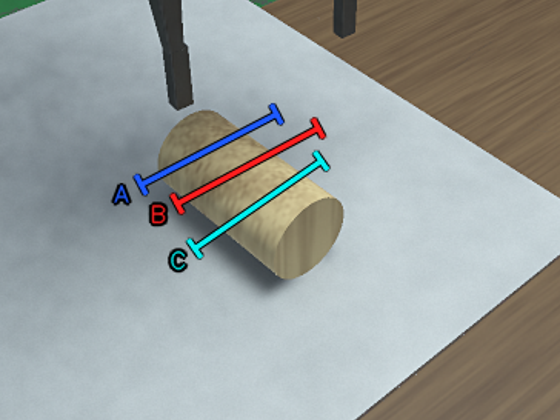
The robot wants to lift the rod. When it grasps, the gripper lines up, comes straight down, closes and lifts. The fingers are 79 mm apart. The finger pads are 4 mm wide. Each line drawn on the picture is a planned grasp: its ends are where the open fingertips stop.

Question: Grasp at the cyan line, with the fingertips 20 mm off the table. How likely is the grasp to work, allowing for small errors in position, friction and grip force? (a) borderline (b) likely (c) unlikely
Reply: b
